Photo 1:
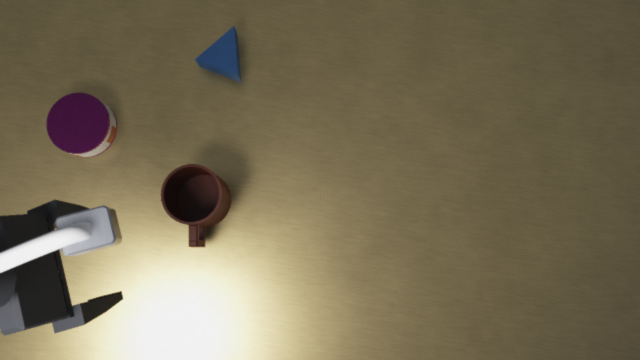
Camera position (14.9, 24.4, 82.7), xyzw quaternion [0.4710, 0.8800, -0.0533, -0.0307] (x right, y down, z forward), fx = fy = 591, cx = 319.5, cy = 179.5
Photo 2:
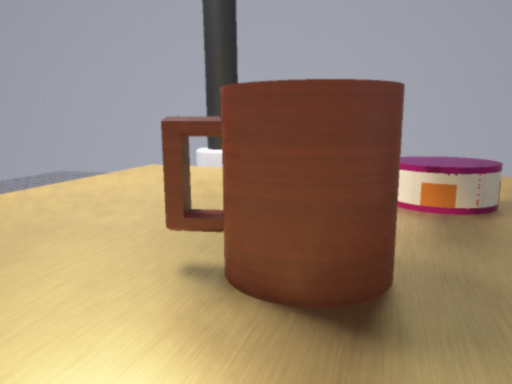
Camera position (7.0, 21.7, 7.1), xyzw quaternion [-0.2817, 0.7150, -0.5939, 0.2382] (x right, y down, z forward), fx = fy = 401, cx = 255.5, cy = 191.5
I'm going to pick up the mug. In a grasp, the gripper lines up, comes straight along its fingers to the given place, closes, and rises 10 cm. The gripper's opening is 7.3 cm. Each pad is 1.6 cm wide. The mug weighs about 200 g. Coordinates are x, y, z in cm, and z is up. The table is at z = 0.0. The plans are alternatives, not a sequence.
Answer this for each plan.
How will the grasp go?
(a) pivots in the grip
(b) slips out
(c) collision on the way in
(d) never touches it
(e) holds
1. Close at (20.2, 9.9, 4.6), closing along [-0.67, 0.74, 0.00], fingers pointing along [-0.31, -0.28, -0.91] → e
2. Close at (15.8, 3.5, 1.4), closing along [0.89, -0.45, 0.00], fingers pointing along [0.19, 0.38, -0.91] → b
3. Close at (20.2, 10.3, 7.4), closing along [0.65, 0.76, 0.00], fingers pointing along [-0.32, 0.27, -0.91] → e
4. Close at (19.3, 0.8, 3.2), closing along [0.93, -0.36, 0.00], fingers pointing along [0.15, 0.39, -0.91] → d
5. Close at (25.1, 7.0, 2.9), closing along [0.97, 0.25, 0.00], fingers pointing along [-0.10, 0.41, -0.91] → c
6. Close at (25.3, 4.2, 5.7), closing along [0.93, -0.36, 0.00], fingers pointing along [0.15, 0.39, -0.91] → c
